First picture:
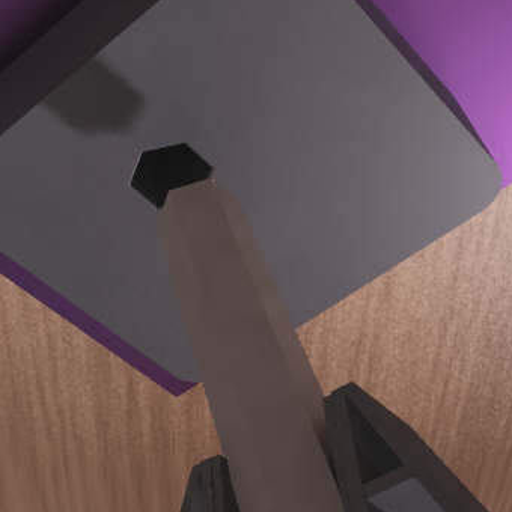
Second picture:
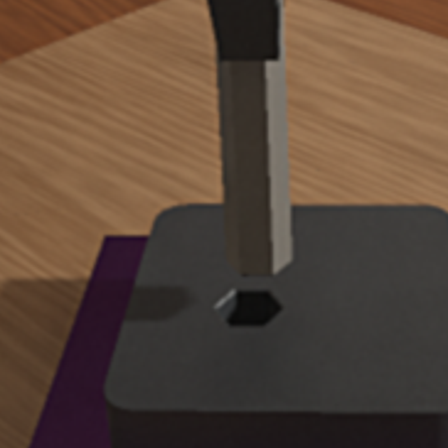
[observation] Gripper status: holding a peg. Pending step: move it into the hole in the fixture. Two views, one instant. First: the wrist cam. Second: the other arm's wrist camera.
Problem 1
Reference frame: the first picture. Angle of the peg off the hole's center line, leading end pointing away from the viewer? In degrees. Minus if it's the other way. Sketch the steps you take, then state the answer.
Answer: If it were straight, the peg would be seen about 40° from end-on
It's seen about 36° from end-on
Its tail end leans 40 - 36 = 4° toward the viewer, so its leading end points away from the viewer
Answer: 4
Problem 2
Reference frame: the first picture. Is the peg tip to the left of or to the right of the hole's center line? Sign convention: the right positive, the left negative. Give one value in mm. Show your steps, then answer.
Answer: Leading end at [196, 211], hole at [170, 177]
Gap along the axis ≈ 10.9 mm
Pushed straight in, it lands at [190, 176]
Its miss has a component of 19.6 px to the right
Scale that way ≈ 5.05 px/mm
Offset = 19.6 / 5.05 = 3.9 mm
Answer: 3.9
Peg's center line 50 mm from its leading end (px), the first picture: [266, 403]
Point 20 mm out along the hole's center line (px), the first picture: [181, 243]
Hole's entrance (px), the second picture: [249, 307]
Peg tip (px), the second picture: [259, 264]
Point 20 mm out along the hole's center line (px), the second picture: [245, 239]
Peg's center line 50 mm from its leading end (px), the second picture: [251, 73]
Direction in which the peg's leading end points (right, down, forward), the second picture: [0.02, 0.95, 0.31]
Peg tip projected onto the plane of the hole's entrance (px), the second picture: [261, 300]
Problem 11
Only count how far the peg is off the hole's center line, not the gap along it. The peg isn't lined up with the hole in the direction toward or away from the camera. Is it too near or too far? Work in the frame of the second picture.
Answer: Too far
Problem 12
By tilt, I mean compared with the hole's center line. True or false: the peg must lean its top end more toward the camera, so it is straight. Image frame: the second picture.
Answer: True
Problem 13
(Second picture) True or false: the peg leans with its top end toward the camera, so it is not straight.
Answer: False
